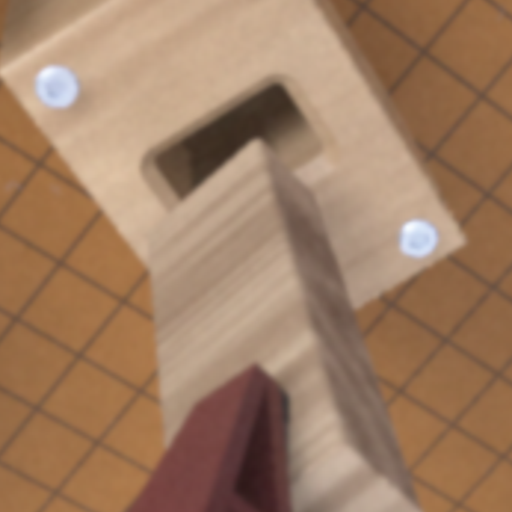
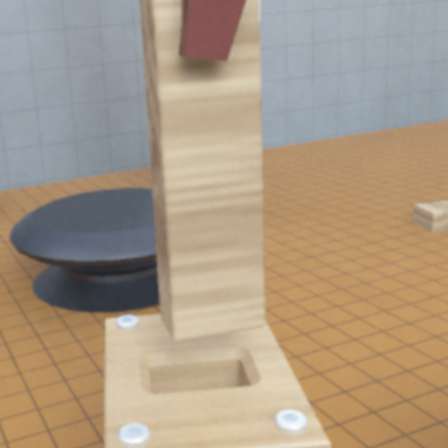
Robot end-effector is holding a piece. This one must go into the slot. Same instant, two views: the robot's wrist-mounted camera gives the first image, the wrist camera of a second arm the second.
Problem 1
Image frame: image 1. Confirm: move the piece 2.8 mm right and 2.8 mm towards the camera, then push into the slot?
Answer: Not yet. Roll the piece 10 degrees clockwise, as seen from its tail end. Then make that move, and guide it straight in.
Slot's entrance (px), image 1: [241, 161]
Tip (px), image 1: [231, 215]
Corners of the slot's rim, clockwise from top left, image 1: [150, 165], [281, 83], [330, 157], [202, 235]
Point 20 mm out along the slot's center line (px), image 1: [256, 226]
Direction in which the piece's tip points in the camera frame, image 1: [-0.13, -0.42, 0.90]
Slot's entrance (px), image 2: [197, 369]
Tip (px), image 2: [212, 322]
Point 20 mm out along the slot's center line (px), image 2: [193, 281]
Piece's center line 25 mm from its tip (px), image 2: [207, 208]
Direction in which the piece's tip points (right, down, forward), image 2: [0.07, 0.96, 0.28]
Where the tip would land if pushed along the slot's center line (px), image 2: [213, 363]
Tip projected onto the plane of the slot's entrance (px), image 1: [224, 183]
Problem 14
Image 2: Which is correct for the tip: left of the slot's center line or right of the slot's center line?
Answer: Right
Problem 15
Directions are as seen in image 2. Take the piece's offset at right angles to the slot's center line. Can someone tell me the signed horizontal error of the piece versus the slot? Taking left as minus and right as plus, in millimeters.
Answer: +3.4 mm
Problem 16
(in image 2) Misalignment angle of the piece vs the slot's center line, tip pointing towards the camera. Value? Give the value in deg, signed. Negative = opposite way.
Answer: 0
